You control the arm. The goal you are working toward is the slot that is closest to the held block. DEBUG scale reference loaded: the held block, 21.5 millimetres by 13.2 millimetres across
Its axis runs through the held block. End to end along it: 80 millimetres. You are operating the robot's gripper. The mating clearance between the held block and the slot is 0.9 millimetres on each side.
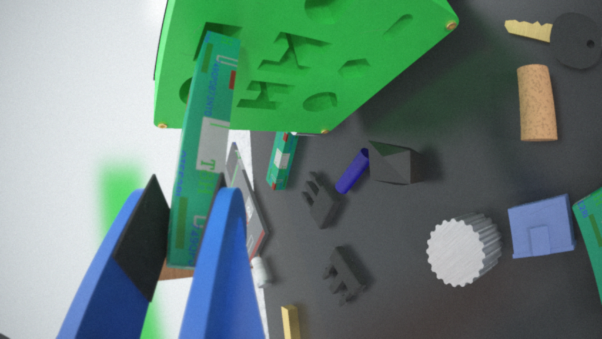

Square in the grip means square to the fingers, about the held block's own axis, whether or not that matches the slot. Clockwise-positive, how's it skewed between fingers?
+30°
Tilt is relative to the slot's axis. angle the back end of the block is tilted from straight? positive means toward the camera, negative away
+2°
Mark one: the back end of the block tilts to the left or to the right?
left
